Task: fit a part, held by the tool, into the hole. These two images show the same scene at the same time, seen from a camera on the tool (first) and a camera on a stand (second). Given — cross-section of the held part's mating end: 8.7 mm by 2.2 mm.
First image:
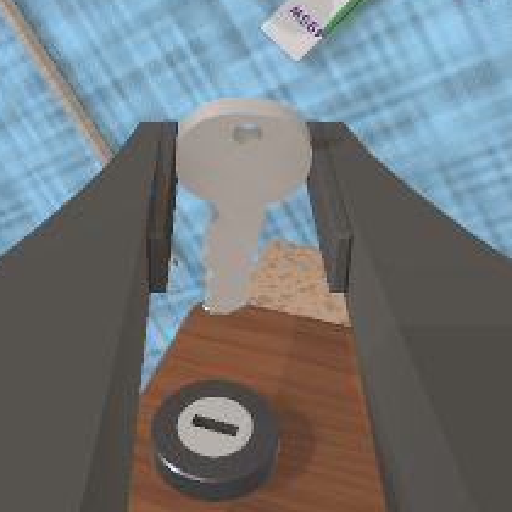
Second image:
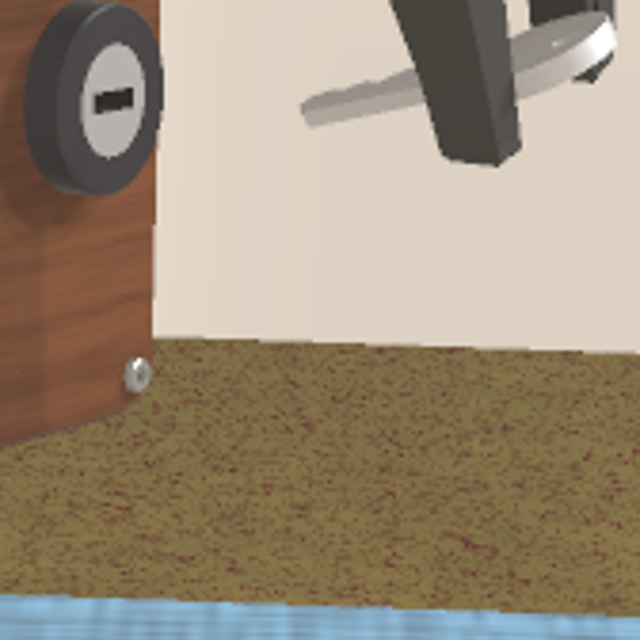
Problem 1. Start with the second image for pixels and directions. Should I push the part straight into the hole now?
Not yet. Swing the part's tail end 14° toward the bottom of the picture and 13° further from the camera, pivoting on its tip. Twist it 19° clockwise, as seen from its tail end. Shift the part 2.0 mm toward the bottom of the picture and 1.9 mm further from the camera. Then push it straight in.
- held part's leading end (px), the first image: [218, 307]
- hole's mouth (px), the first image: [214, 425]
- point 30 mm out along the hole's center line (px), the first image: [214, 302]
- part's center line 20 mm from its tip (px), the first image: [229, 237]
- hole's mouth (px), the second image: [113, 100]
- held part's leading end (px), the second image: [307, 109]
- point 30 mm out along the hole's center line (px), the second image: [307, 125]
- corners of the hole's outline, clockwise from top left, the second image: [93, 93], [133, 86], [132, 107], [93, 114]
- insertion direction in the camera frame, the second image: [-0.84, -0.21, 0.50]
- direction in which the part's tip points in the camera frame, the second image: [-0.71, 0.01, 0.71]
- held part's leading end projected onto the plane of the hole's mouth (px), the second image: [107, 84]
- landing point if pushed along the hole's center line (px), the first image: [218, 436]
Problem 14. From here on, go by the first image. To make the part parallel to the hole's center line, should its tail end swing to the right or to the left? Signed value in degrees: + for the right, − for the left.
-5
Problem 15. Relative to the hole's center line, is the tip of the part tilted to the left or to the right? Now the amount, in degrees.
5° left
